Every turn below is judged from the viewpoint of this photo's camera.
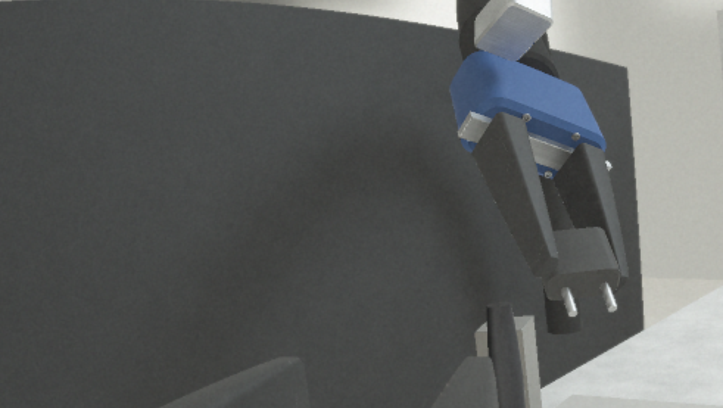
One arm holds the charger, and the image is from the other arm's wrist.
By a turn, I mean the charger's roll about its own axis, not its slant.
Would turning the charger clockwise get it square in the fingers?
Yes
